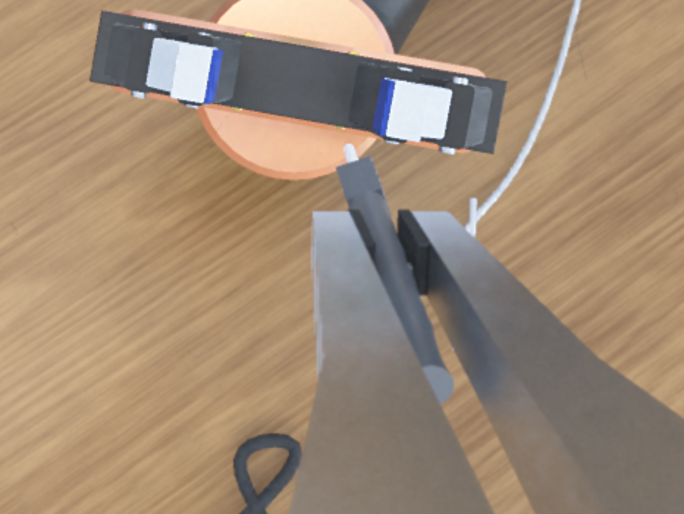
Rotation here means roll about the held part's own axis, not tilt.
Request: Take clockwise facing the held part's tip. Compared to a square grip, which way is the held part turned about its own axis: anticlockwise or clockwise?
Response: Clockwise

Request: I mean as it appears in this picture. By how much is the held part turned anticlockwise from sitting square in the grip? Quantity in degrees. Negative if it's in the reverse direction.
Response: 20

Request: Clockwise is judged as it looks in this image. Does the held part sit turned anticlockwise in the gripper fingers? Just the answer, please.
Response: Yes
